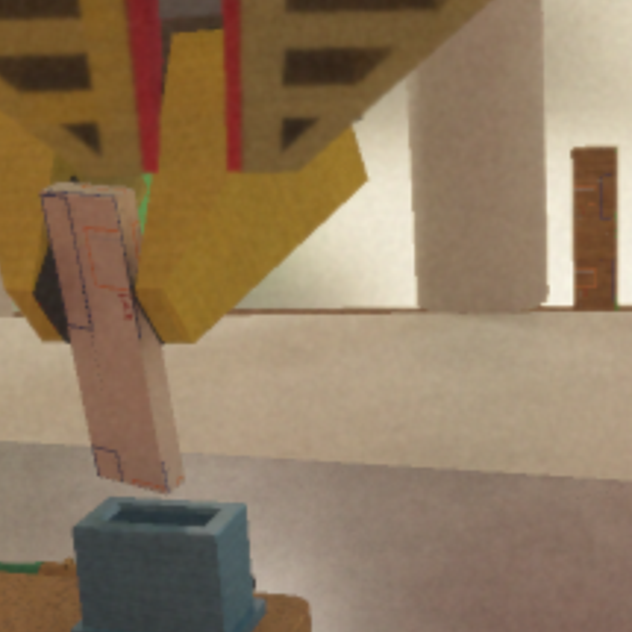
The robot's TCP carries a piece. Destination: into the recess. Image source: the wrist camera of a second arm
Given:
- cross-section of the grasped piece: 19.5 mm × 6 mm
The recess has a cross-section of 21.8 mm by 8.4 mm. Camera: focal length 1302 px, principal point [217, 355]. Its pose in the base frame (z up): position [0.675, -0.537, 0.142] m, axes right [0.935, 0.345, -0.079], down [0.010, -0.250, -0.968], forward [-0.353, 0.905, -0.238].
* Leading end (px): [141, 479]
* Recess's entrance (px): [159, 514]
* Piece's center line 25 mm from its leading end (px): [120, 373]
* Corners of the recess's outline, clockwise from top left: [103, 518], [120, 504], [216, 509], [201, 524]
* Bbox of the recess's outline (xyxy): [103, 504, 216, 524]
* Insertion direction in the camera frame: [0.08, 0.97, 0.24]
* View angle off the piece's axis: 62 deg
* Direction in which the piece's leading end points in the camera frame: [0.14, 0.91, 0.40]
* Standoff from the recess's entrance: 5.2 mm
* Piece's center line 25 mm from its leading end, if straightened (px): [129, 365]
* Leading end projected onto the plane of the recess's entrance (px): [143, 502]

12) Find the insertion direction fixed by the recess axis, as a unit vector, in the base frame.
[0.00, 0.00, -1.00]

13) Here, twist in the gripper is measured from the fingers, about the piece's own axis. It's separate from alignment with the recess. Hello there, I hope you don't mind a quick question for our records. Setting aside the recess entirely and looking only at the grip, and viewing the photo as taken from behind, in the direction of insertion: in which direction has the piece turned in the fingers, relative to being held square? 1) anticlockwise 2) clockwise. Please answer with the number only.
2

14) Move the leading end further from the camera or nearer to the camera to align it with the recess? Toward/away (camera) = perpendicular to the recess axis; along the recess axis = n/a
Nearer

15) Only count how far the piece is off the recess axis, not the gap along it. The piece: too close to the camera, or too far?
Too far

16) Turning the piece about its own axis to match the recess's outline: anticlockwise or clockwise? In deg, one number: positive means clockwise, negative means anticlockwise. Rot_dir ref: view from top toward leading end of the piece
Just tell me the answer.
-18

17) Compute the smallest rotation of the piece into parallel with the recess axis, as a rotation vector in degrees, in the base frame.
[-11, 0, 0]

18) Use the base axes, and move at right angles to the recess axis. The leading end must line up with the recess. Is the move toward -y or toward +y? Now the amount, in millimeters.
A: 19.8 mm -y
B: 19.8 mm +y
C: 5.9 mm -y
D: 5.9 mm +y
C

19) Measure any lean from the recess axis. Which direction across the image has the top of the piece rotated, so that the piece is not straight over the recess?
Left

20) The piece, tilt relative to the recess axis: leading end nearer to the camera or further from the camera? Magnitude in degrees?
10 deg further

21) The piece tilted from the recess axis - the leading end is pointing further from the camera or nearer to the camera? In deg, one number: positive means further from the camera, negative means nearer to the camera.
10
